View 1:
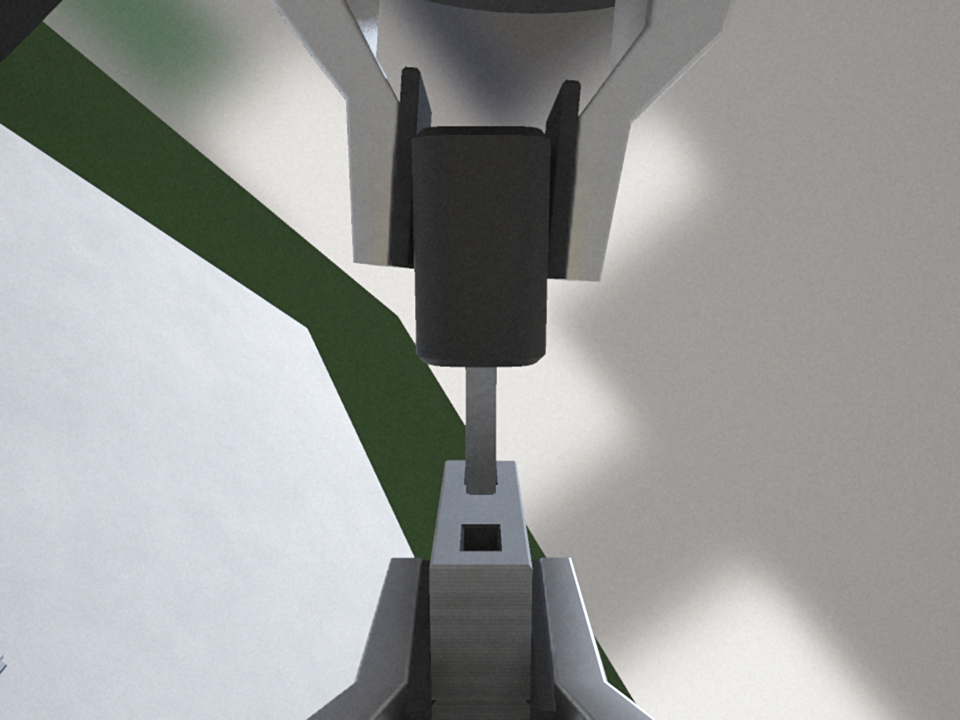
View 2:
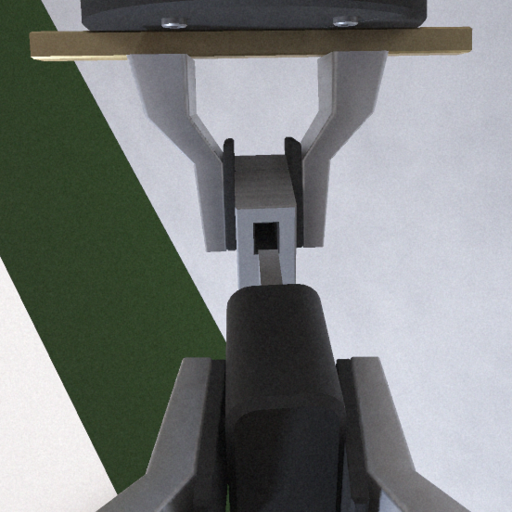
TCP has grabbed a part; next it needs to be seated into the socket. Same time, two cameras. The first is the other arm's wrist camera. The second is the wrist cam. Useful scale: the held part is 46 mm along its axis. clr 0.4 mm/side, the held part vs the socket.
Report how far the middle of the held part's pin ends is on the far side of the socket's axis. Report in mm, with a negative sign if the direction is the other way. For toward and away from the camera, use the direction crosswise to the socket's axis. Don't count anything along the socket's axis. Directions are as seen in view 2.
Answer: 2
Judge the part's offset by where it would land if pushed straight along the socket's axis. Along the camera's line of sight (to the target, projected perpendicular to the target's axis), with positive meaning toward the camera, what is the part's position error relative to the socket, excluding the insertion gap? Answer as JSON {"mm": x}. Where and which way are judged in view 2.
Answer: {"mm": -2}
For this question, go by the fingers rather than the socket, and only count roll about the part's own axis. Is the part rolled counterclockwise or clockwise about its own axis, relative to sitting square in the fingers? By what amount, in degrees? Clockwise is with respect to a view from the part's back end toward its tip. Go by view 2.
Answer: 0°
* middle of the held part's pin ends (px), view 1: [481, 458]
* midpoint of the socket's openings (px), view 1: [480, 503]
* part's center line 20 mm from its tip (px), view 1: [481, 329]
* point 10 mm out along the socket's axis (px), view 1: [480, 440]
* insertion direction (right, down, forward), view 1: [0.00, 0.98, 0.20]
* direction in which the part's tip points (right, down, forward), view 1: [0.00, 0.98, 0.20]
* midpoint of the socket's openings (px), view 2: [267, 281]
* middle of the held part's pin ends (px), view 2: [268, 306]
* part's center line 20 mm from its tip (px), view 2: [274, 372]
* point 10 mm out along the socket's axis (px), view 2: [269, 309]
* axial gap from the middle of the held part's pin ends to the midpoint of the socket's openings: 7 mm
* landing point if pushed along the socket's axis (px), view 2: [267, 288]
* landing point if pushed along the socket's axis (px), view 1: [481, 498]
